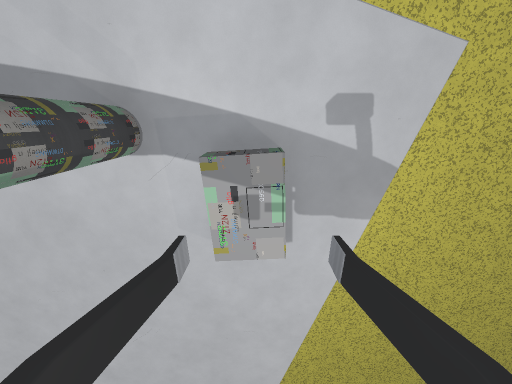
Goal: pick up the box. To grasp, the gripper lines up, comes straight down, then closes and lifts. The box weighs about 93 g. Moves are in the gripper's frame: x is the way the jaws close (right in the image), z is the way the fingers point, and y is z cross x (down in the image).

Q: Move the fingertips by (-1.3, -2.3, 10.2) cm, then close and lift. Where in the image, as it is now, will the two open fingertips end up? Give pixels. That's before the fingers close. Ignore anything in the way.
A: (204, 177) and (290, 177)

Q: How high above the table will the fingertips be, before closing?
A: 1.0 cm

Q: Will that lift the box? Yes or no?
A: Yes

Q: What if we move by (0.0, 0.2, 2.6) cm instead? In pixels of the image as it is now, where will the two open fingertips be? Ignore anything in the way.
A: (199, 230) and (318, 230)

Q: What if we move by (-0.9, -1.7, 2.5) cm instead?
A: (185, 210) and (310, 210)
